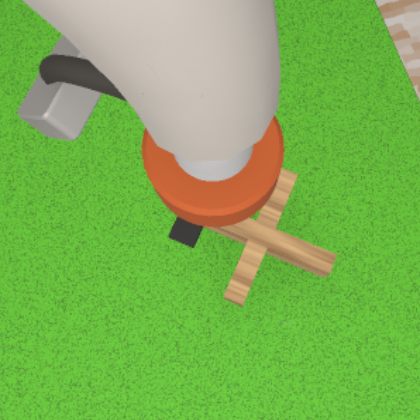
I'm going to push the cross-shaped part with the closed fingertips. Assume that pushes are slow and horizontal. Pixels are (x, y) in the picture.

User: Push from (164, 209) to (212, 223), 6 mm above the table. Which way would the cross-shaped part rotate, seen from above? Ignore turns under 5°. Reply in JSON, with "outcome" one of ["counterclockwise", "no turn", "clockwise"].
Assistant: {"outcome": "no turn"}

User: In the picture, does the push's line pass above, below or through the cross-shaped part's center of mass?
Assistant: Through it

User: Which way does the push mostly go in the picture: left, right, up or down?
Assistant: right
